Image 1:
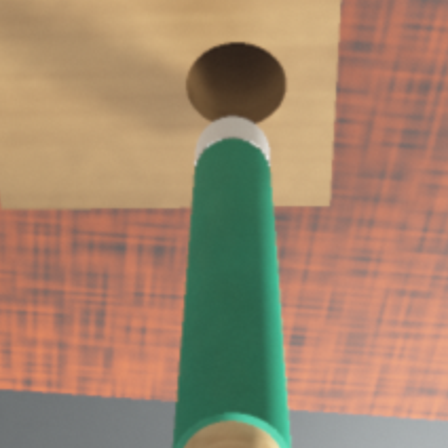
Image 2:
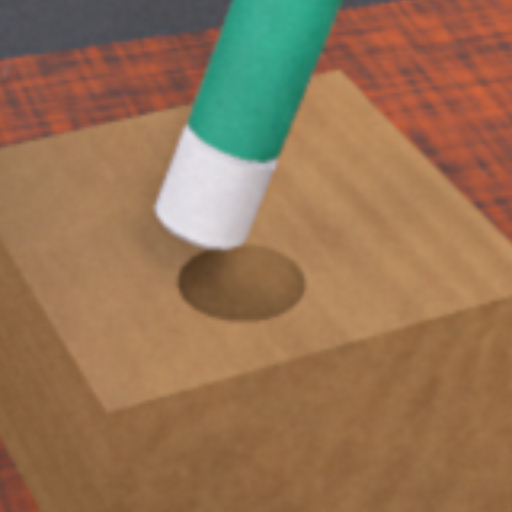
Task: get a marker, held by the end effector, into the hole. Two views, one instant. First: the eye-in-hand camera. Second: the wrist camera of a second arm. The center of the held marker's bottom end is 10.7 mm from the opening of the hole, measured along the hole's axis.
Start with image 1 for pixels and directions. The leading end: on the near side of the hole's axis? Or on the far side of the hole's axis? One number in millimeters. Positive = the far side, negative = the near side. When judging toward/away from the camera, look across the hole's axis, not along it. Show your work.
Image 1: leading end at (232, 151), hole at (236, 85)
Image 2: leading end at (198, 227), hole at (241, 282)
Let g be the gap along the axis, d the offset away from image 1's camera, and s the offset to the right in image 1
s ≈ -0.8 mm
In image 1 it looks 11.3 mm out along the axis: 0.57 g + 0.82 d = 11.3
In image 2 it looks 7.2 mm out along the axis: 0.79 g - 0.28 d - 0.54 s = 7.2
Solving: g = 10.8 mm, d = 6.3 mm
Answer: 6.3

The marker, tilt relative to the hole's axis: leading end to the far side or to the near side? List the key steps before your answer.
If it were straight, the marker would be seen about 37° from end-on
It's seen about 16° from end-on
Its rear end leans 37 - 16 = 21° to the near side, so its leading end points to the far side
Answer: Far side

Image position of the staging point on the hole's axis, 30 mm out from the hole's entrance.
(237, 192)

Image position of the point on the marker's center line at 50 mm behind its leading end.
(232, 249)

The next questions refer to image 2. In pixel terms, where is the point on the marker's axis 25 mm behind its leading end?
(262, 63)

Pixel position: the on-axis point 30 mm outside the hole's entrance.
(247, 98)

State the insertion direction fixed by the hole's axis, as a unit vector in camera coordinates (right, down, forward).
[-0.01, 0.78, 0.63]

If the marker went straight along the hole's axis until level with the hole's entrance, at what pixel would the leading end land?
(197, 289)

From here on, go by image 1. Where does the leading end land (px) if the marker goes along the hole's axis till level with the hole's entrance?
(232, 115)
